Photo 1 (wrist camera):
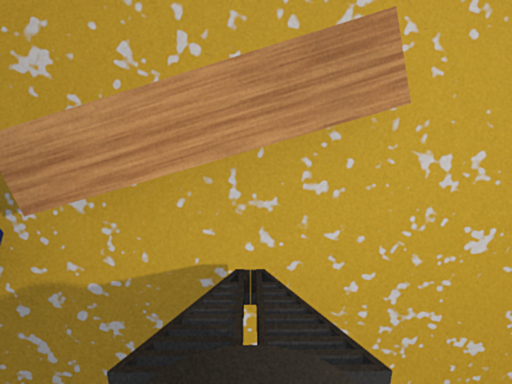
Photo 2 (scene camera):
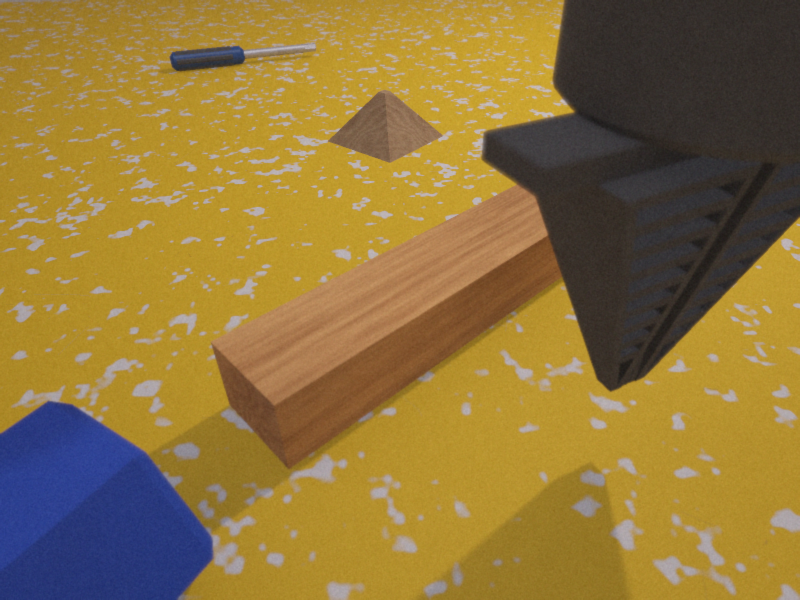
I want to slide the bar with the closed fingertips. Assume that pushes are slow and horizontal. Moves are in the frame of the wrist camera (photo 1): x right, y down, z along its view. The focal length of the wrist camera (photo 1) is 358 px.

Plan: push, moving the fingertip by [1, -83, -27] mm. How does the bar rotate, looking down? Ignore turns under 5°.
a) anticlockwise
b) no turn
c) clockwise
a
